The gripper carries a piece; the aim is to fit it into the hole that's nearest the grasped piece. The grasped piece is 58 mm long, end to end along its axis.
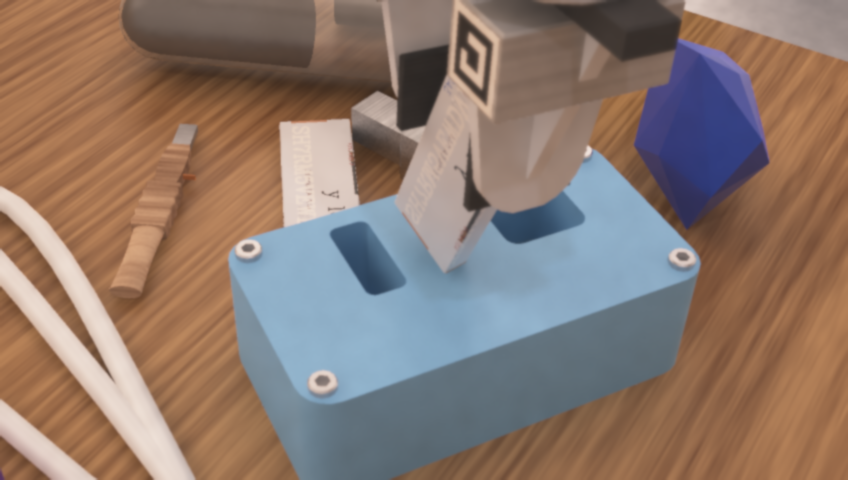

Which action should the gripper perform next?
Swing the piece's top 11° left and 22° away from the camera, pivoting on its lower end. Roll it 11° clockwise, as seen from its top. Move the piece 15 mm left and 4 mm towards the camera. Then push it straight in.

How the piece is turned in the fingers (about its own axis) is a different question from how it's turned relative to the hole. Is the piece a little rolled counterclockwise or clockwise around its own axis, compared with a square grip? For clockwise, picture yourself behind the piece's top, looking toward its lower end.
Counterclockwise
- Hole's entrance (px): (367, 257)
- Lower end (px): (429, 231)
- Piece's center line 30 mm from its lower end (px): (459, 171)
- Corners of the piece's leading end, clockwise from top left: (393, 202), (415, 190), (467, 262), (444, 274)
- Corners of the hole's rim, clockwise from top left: (326, 230), (365, 219), (409, 284), (369, 297)
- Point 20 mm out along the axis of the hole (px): (366, 192)
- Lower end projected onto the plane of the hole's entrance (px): (429, 246)
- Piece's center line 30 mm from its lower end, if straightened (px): (434, 131)
